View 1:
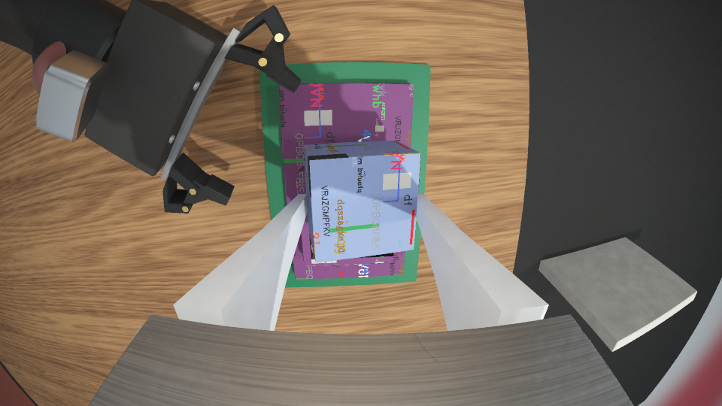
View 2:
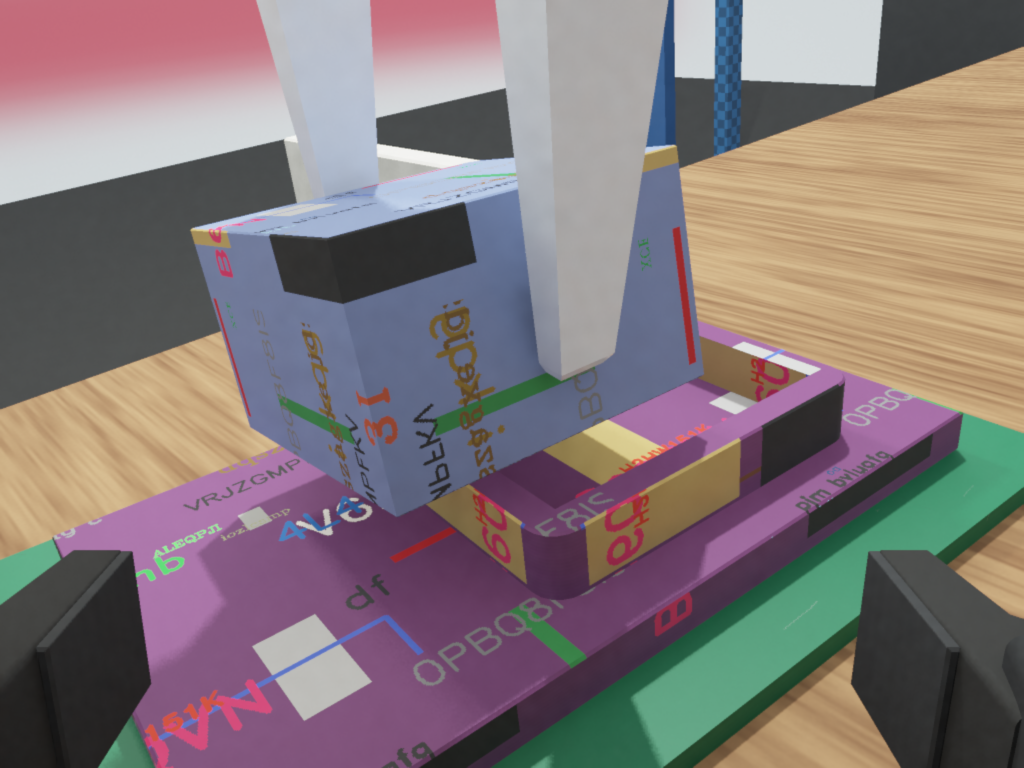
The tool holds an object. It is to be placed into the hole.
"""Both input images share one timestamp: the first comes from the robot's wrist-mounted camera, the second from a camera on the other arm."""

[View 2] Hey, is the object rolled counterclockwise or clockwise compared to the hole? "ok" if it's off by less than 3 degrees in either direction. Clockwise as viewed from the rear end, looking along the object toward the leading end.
ok
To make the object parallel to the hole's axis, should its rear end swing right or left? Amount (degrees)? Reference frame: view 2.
right, 5 degrees
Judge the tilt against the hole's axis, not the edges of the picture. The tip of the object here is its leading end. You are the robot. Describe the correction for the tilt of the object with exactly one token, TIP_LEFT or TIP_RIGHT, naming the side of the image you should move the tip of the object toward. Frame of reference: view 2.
TIP_LEFT
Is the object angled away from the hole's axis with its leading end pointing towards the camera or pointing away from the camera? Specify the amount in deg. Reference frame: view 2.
towards, 8 degrees
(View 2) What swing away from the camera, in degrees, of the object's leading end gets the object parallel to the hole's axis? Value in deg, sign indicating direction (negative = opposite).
+8
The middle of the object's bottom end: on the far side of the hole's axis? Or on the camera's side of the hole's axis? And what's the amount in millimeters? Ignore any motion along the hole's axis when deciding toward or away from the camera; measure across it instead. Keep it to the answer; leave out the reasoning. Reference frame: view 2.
camera's side, 15.2 mm
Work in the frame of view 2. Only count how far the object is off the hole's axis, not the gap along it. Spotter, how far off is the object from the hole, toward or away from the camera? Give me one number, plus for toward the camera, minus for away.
+15.2 mm
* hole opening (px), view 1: [352, 220]
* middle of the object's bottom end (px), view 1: [351, 187]
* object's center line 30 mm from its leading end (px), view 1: [363, 204]
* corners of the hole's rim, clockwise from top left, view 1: [305, 179], [397, 177], [393, 256], [311, 259]
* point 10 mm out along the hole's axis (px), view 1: [353, 227]
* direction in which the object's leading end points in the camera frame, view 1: [-0.25, -0.37, 0.90]
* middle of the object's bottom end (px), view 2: [464, 403]
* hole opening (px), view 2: [577, 379]
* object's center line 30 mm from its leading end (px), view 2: [427, 234]
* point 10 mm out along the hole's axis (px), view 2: [574, 332]
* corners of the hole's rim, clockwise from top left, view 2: [365, 383], [592, 297], [809, 375], [555, 509]
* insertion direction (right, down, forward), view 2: [0.09, 0.89, 0.45]
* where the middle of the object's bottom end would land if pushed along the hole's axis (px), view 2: [467, 429]
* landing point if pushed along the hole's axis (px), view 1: [351, 184]
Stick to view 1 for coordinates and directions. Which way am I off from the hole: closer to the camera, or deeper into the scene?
Closer to the camera.
